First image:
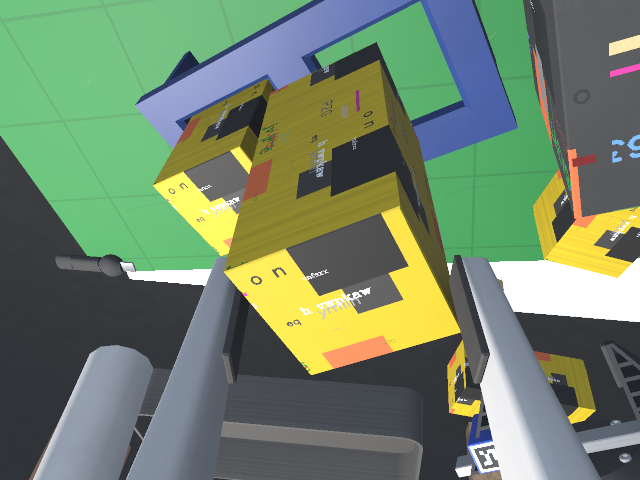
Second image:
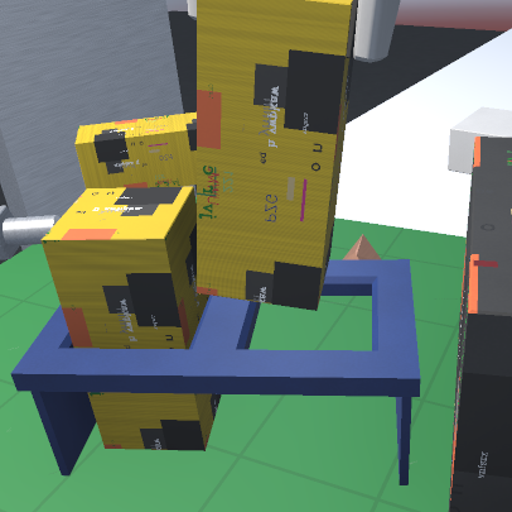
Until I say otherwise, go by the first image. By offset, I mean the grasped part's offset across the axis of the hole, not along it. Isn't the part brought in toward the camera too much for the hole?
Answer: No
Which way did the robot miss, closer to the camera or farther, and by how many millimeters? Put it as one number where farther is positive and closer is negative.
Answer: +7 mm
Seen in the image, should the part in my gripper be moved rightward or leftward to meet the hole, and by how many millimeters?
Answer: Rightward, 13 mm
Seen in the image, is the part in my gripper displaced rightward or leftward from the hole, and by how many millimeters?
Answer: Leftward, 13 mm
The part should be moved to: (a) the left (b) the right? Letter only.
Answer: b
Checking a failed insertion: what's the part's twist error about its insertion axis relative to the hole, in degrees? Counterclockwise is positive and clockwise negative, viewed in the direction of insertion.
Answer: -3°
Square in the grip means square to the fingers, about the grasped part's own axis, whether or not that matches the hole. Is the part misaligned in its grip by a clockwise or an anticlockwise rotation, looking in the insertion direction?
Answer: Anticlockwise
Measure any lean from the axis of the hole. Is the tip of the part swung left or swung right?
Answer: It's swung left.
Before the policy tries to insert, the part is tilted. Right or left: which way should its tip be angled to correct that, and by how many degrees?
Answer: Right, 5 degrees
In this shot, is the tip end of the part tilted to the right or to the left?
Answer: It's tilted to the left.
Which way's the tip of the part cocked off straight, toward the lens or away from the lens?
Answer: Away
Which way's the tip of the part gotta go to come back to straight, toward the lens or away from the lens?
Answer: Toward
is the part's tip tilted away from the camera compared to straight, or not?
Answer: yes
